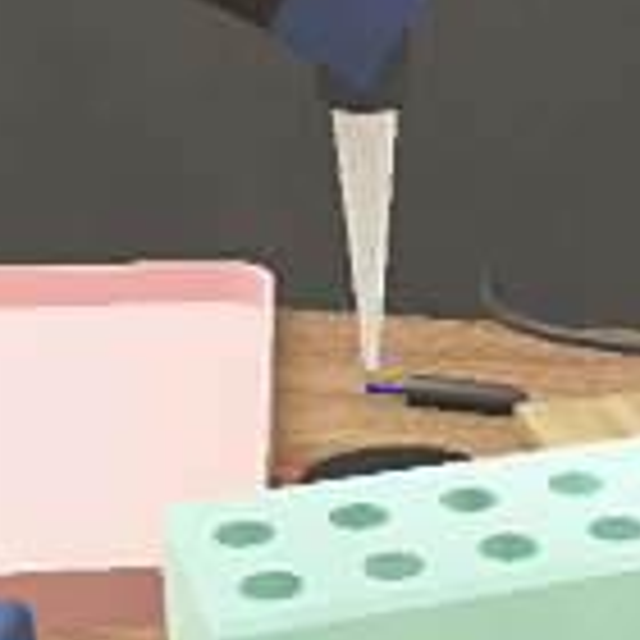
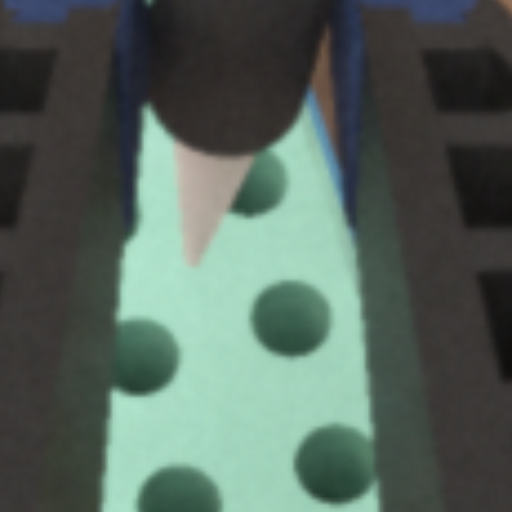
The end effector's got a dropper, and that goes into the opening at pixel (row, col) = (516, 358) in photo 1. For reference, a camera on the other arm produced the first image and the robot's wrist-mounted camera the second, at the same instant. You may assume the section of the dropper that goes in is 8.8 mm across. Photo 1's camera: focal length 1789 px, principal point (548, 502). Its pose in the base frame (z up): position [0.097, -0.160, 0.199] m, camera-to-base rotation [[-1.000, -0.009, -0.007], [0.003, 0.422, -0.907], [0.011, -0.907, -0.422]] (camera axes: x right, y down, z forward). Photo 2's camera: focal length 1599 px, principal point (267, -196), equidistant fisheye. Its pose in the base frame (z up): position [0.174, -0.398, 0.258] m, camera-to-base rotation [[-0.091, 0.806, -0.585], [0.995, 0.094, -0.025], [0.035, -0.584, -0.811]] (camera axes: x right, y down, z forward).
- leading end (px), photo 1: (371, 368)
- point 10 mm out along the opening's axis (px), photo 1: (356, 457)
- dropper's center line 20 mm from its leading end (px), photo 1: (368, 238)
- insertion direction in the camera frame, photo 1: [-0.01, 0.91, 0.42]
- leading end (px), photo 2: (192, 258)
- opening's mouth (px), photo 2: (138, 356)
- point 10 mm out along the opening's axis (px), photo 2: (135, 331)
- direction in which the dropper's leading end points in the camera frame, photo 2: [-0.10, 0.59, 0.80]
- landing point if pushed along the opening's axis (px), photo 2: (194, 335)
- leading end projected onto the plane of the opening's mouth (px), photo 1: (377, 533)
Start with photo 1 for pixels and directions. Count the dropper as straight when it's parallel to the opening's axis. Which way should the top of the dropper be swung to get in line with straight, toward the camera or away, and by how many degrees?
Away from the camera, 4°
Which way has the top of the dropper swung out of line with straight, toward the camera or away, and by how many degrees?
Toward the camera, 4°
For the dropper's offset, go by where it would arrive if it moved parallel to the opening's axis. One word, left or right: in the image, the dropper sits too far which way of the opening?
right
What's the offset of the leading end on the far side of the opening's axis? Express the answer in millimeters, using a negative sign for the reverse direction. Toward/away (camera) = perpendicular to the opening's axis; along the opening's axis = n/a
-6.3
